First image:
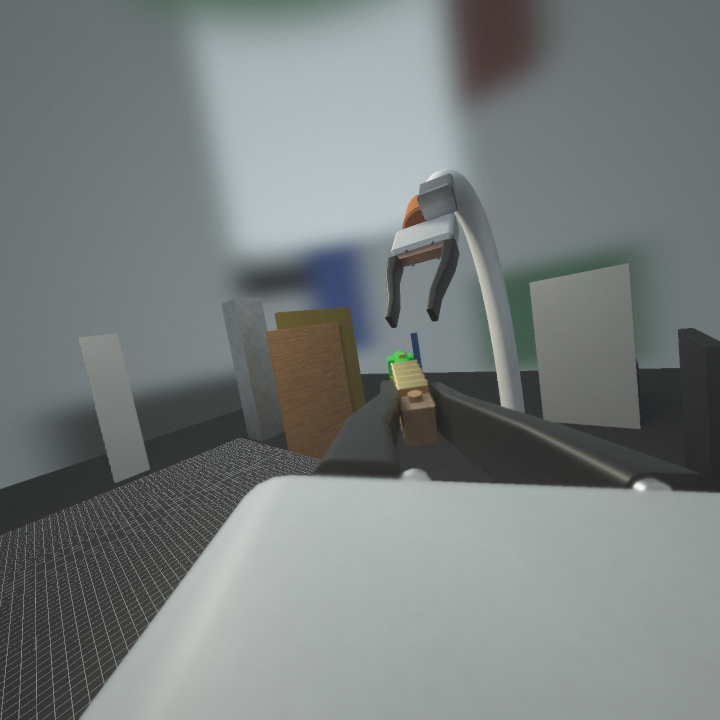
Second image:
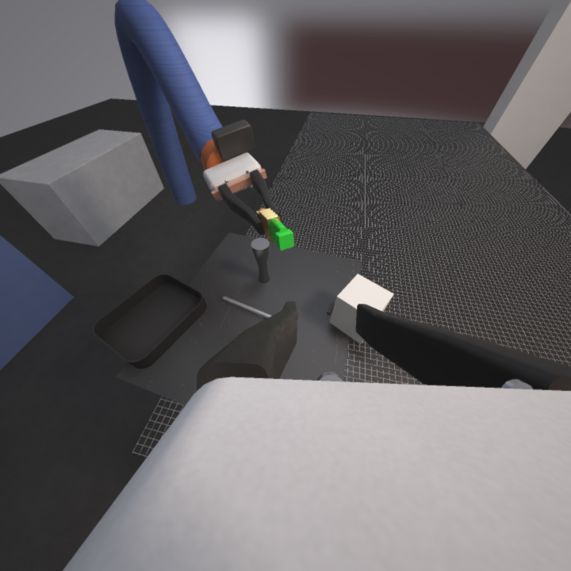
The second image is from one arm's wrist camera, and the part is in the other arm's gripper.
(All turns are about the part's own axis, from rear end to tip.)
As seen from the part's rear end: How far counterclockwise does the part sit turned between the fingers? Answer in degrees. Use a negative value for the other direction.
11

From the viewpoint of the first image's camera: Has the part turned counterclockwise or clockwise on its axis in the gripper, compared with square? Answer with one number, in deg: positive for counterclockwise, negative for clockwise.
11
